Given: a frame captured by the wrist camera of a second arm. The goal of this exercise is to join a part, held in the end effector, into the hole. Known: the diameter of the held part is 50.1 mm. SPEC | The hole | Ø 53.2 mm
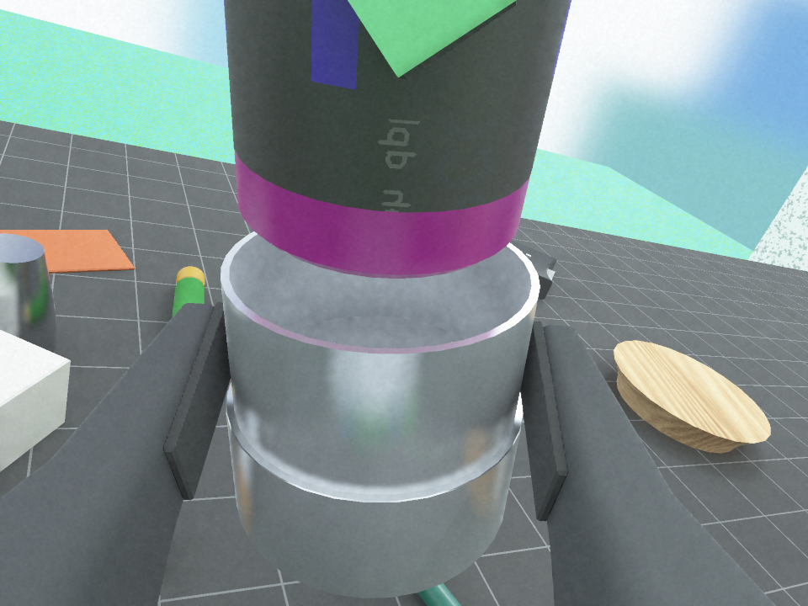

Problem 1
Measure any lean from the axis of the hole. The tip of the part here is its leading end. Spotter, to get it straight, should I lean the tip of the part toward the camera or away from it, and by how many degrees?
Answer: Toward the camera, 5.7°
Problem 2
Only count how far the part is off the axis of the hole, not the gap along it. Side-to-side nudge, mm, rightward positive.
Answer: 0.8 mm
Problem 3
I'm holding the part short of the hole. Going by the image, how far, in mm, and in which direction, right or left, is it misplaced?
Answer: 0.8 mm, left
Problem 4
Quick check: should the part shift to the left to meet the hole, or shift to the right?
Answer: It should shift to the right.
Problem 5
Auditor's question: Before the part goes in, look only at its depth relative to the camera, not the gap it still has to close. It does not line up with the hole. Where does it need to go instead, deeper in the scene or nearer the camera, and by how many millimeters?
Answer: Nearer the camera, 6.7 mm
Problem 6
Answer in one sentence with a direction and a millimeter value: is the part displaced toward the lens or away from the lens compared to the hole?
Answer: It is displaced 6.7 mm away from the lens.
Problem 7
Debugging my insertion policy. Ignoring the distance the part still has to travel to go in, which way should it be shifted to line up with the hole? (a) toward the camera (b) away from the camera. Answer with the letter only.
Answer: a
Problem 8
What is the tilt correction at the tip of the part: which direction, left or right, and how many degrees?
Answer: Right, 2.2°
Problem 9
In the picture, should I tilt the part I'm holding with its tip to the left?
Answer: No
